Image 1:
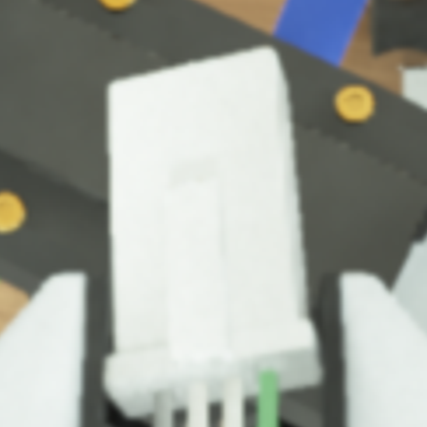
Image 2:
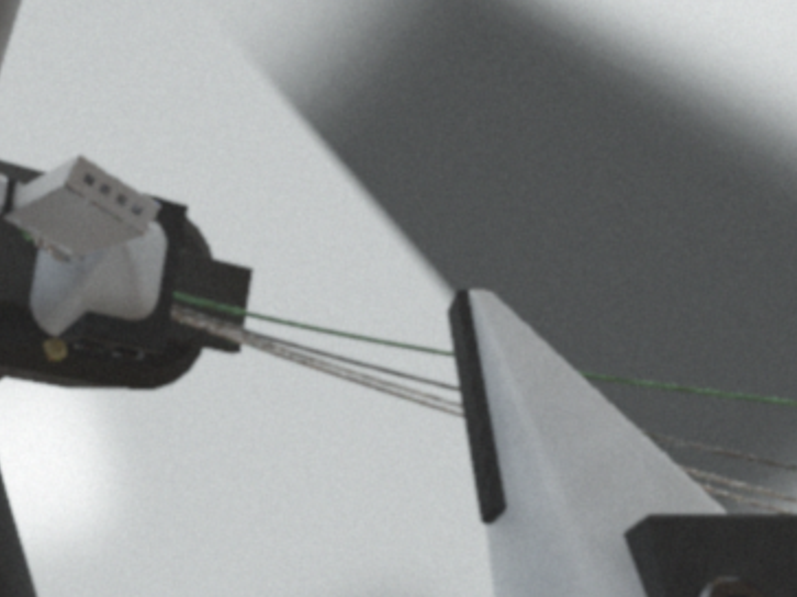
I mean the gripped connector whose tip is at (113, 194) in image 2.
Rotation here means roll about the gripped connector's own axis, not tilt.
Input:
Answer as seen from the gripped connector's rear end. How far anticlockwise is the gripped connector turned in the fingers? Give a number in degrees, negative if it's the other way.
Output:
+16.2
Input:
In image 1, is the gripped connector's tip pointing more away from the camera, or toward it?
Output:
away
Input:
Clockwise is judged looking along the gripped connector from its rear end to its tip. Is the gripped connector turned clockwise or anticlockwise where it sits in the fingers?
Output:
anticlockwise
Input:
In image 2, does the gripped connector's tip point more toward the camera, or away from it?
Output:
toward
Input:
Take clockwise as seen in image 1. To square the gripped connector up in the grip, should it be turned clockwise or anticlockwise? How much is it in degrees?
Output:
16.2° clockwise
